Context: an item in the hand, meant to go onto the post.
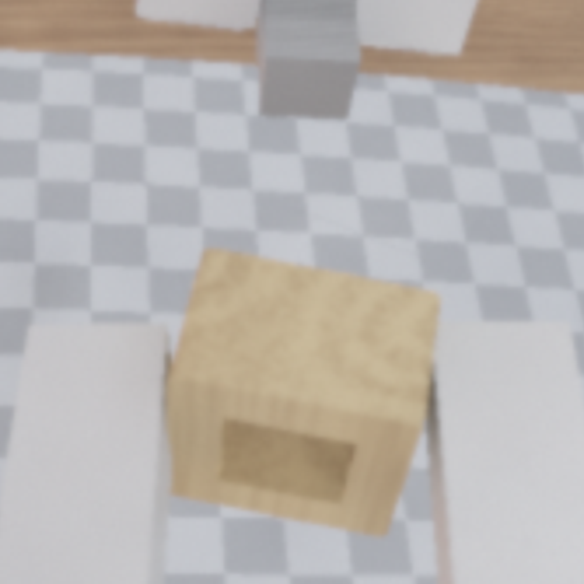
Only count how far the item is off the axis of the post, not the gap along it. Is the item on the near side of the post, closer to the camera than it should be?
No

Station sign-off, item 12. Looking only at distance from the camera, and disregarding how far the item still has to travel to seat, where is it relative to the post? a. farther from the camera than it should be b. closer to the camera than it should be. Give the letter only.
a

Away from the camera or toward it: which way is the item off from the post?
away

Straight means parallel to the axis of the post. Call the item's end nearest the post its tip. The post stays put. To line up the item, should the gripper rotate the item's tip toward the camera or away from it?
Rotate the tip 5° toward the camera.

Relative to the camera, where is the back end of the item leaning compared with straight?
Toward the camera

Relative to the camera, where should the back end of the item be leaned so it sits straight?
Away from the camera

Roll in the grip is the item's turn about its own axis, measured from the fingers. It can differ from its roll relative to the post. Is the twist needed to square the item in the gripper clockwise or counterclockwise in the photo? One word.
counterclockwise

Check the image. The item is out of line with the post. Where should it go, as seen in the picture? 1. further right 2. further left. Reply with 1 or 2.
1

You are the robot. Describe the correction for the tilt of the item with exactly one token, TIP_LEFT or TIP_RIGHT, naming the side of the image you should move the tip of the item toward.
TIP_LEFT

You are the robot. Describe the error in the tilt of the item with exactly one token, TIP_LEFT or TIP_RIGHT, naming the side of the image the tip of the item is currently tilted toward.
TIP_RIGHT
